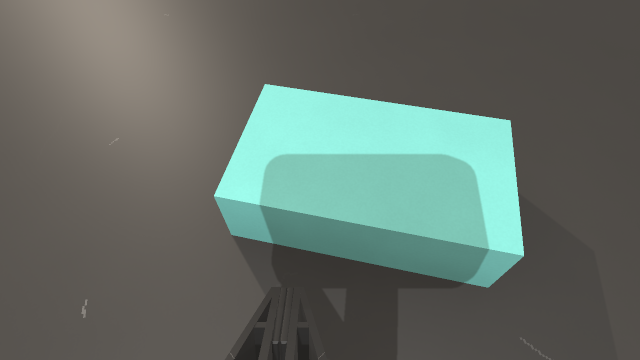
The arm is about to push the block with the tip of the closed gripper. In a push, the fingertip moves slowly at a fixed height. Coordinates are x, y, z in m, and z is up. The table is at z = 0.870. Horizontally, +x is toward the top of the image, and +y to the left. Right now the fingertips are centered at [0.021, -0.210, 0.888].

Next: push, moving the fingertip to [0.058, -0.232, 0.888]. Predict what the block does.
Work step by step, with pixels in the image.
The push goes from [288, 307] to [356, 200].
In the image, it goes mostly up.
The center of mass is at [368, 178]. Projected to the push's height, it's at [369, 173].
The push's line passes through the center of mass.
Pushing up, through the center of mass, slides it with almost no turn.
Answer: It slides along with almost no turn.
